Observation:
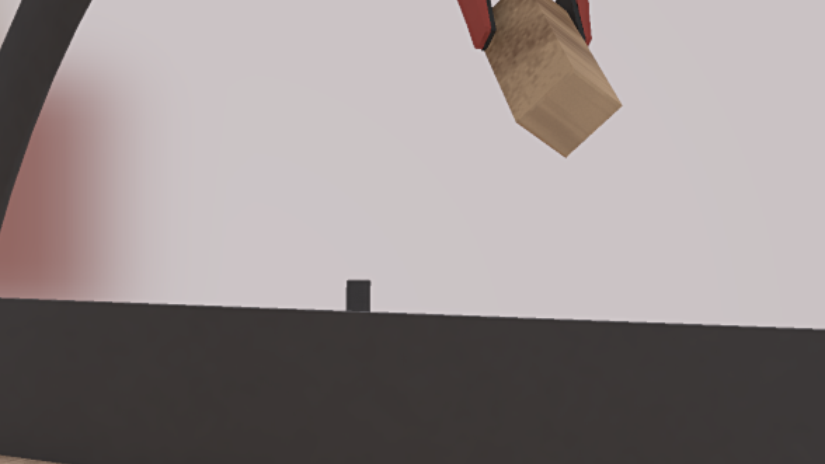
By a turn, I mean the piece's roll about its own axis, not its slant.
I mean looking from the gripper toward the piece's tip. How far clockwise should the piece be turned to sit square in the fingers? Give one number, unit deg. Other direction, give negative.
28
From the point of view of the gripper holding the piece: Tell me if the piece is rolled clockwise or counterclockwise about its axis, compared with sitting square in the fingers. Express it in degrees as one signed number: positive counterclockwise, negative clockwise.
28
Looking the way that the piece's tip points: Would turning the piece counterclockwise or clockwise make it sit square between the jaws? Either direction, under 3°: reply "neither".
clockwise
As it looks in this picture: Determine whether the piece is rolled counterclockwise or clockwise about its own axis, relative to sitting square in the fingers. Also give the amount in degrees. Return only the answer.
clockwise, 28°
